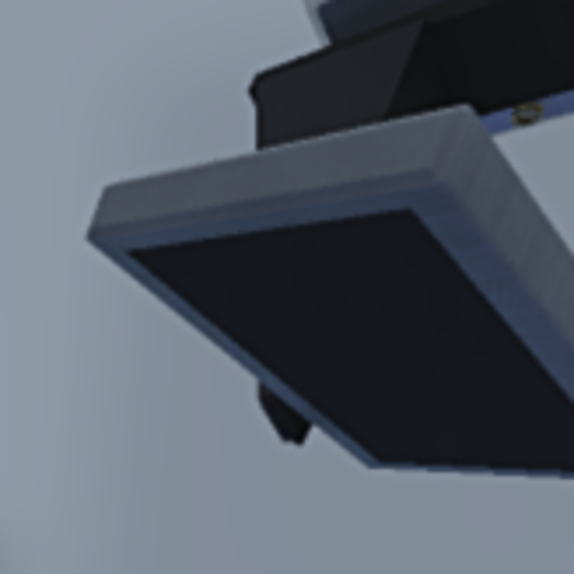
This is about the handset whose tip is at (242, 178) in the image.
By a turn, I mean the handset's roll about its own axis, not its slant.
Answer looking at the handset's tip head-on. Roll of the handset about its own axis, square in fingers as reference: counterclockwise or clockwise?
Clockwise
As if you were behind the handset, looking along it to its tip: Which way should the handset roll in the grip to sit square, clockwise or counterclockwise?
Clockwise
